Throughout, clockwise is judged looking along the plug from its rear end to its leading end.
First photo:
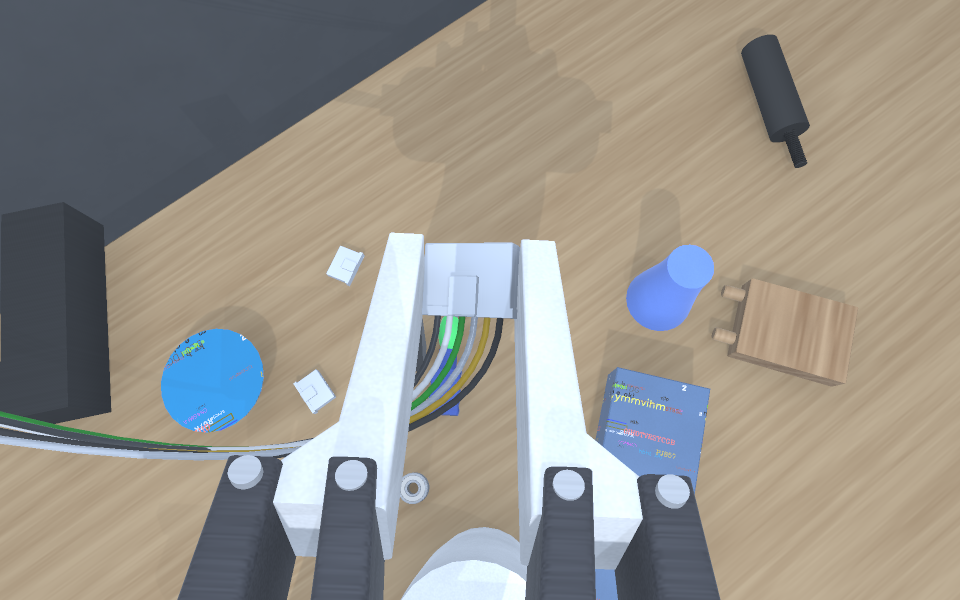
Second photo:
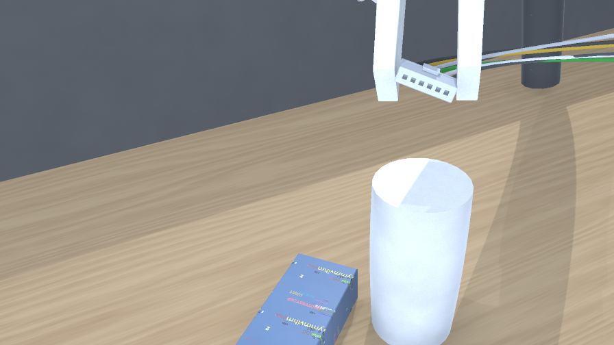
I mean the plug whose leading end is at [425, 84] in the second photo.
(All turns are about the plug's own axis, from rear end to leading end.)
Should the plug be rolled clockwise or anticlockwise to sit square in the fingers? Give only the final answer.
Clockwise
